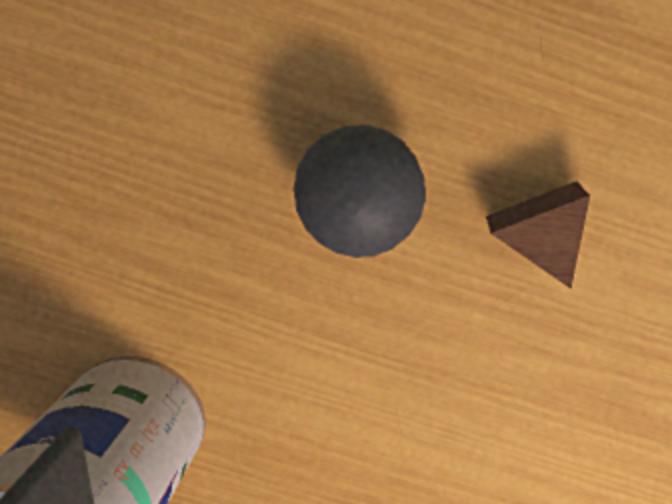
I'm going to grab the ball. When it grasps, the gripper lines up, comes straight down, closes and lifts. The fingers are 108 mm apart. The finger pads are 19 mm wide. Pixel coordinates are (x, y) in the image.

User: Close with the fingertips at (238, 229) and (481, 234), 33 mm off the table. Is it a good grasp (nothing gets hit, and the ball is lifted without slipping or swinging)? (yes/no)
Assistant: yes
